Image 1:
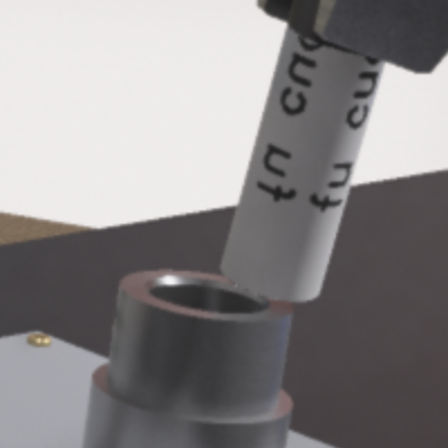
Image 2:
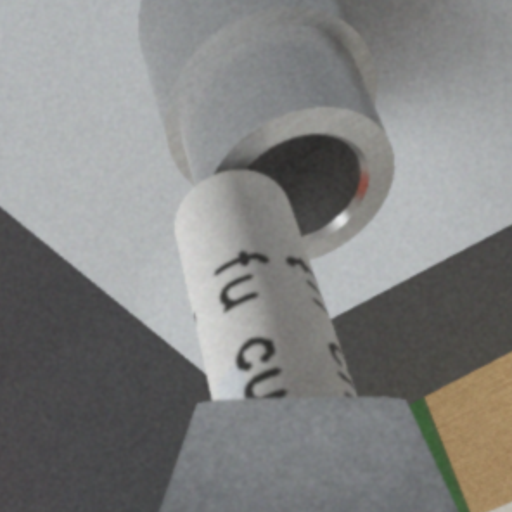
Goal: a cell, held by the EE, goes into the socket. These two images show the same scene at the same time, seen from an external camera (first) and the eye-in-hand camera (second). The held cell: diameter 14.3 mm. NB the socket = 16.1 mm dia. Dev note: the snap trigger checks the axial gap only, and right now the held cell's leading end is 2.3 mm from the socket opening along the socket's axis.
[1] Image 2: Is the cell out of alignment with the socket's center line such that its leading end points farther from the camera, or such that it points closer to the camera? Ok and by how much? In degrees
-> farther, 10 deg
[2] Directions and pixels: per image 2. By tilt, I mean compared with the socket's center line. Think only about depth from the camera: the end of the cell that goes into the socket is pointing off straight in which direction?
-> Away from the camera
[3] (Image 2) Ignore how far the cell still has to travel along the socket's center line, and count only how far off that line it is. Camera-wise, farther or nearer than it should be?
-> Nearer
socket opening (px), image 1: (206, 294)
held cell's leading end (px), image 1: (269, 281)
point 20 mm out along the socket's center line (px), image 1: (228, 154)
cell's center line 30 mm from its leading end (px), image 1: (325, 82)
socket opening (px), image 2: (300, 195)
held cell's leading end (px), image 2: (232, 222)
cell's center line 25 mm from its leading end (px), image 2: (276, 373)
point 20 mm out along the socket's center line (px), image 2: (346, 325)
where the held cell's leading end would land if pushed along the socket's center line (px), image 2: (228, 208)
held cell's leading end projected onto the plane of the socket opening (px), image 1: (266, 297)
